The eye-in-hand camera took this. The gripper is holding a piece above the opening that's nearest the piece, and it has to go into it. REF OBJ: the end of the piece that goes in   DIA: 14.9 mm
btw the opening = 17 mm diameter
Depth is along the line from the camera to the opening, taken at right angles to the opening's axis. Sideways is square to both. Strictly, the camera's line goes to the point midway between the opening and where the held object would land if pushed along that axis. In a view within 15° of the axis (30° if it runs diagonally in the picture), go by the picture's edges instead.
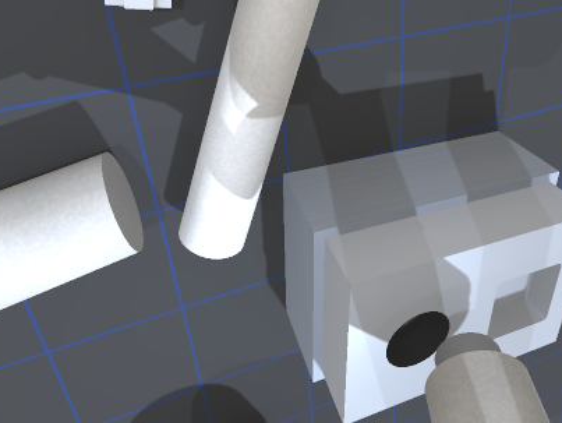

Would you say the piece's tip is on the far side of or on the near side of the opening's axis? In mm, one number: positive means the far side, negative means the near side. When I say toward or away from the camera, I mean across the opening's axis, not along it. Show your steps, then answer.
Tip at (466, 354), opening at (418, 339)
Gap along the axis ≈ 6.4 mm
Pushed straight in, it lands at (449, 330)
Its miss has a component of 11.5 px to the far side
Scale that way ≈ 2.42 px/mm
Offset = 11.5 / 2.42 = 4.8 mm
=> 4.8

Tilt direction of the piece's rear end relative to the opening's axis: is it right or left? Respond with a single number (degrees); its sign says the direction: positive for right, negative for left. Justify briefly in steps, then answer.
Tip at (466, 354)
10 mm back along its center line: (481, 399)
If it were straight, that would be at (496, 395)
The difference has a component of 14.9 px left
At about 4.84 px/mm, that's 14.9 / 4.84 = 3.1 mm
Its rear end leans asin(3.1 / 10) = 18° that way, so its tip points right
=> -18

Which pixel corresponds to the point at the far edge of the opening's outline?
(430, 356)

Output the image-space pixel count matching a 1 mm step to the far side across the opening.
2.5
